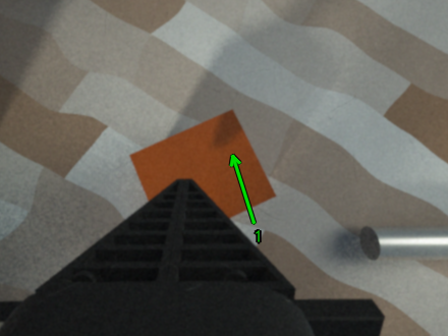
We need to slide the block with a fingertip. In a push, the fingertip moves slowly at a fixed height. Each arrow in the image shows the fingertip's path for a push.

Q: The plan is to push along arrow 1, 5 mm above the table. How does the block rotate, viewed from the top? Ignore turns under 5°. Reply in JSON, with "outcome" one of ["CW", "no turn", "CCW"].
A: {"outcome": "CCW"}
